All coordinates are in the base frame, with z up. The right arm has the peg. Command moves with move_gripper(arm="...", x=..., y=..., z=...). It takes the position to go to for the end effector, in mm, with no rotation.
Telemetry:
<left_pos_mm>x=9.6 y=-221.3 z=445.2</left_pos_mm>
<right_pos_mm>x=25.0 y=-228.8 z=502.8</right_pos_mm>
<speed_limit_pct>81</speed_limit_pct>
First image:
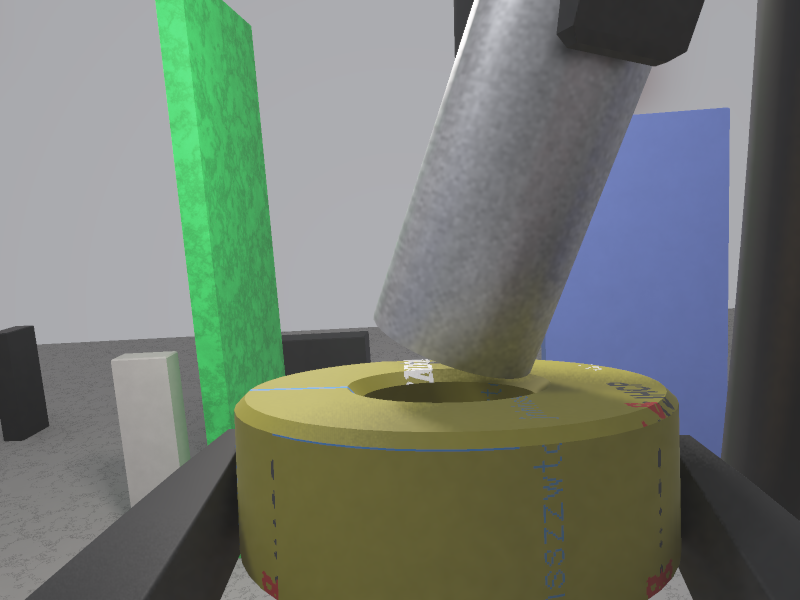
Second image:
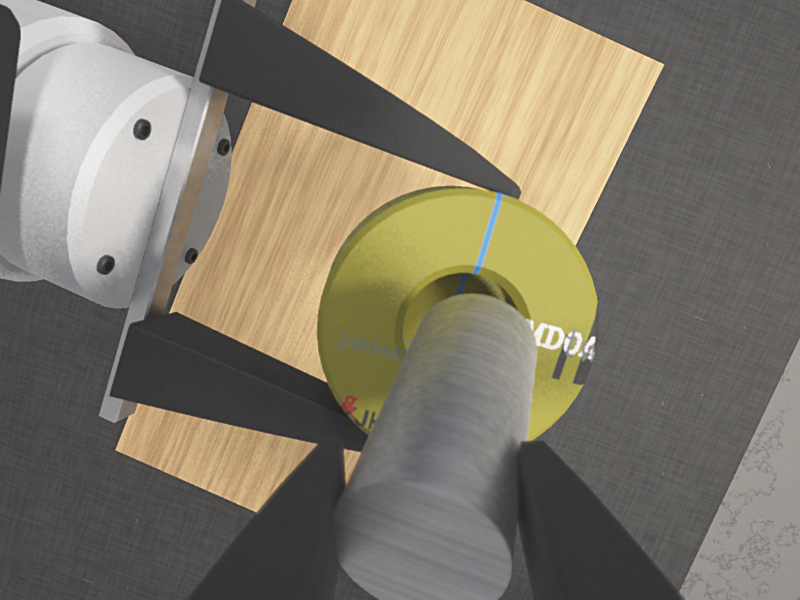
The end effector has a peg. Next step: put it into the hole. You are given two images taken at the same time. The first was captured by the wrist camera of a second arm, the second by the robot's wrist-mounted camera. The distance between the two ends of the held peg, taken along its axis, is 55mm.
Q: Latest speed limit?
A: 81%

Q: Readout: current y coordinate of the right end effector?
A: -228.8 mm
